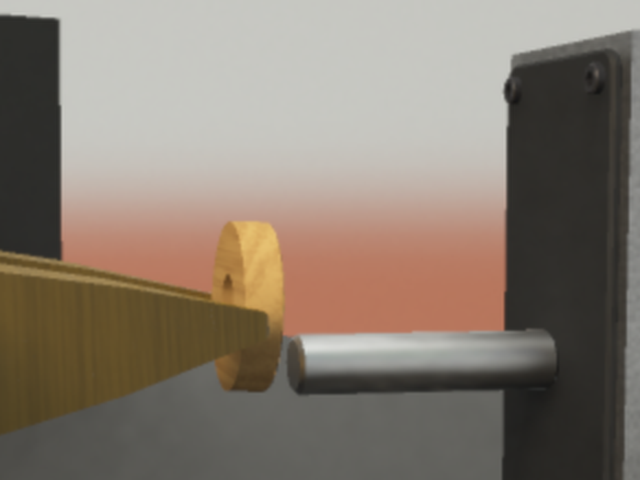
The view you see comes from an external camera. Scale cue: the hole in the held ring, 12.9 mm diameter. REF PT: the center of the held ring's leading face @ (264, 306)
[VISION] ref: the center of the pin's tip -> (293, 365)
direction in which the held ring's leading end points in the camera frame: [1.00, 0.02, 0.07]
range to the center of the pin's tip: 30.0 cm
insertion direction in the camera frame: [1.00, -0.02, 0.09]

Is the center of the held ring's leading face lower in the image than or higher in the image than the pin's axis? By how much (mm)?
higher, 11.8 mm
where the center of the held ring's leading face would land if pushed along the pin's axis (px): (292, 306)
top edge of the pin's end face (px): (292, 339)

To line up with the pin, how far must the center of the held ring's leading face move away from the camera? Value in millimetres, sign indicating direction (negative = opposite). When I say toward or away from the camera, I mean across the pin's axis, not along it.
0.9

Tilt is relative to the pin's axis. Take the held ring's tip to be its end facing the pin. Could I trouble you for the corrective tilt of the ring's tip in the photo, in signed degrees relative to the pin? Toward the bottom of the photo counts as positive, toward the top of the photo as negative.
-2°

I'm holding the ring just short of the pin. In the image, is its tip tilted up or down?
Down
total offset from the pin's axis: 11.8 mm
